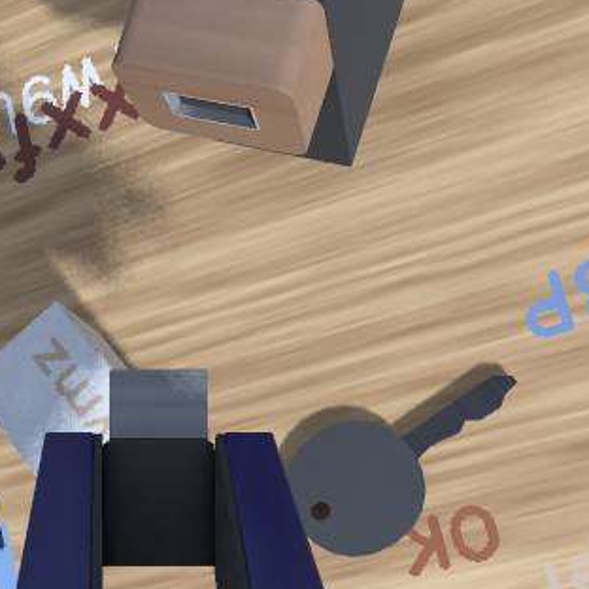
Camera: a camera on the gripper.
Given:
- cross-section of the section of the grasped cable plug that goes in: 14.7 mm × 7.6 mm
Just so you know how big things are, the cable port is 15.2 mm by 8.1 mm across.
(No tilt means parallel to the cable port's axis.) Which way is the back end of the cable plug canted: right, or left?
It's canted right.
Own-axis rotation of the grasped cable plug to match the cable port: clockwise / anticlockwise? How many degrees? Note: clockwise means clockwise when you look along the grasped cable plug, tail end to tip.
17° anticlockwise
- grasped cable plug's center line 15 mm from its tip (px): (158, 470)
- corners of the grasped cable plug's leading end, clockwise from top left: (109, 368), (207, 368), (202, 379), (109, 379)
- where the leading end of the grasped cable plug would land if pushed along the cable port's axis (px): (250, 83)
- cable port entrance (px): (211, 110)
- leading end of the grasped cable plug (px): (157, 374)
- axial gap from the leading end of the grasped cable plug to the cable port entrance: 47.3 mm
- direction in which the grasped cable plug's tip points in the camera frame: [0.00, -0.99, 0.11]
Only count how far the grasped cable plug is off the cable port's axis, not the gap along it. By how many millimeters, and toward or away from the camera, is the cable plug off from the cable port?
15.3 mm toward the camera.
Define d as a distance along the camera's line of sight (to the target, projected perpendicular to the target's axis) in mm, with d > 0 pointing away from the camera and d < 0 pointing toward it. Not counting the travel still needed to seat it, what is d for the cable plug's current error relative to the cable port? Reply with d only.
-15.3
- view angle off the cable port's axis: 69°
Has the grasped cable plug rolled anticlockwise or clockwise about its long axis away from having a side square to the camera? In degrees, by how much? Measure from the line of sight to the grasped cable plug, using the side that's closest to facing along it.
3° clockwise
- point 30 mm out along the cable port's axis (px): (157, 278)
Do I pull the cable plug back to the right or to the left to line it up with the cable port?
left
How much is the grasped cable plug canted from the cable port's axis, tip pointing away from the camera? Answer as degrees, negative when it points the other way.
6
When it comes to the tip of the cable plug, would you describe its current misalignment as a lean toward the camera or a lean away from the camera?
Away
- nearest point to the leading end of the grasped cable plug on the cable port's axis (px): (126, 375)
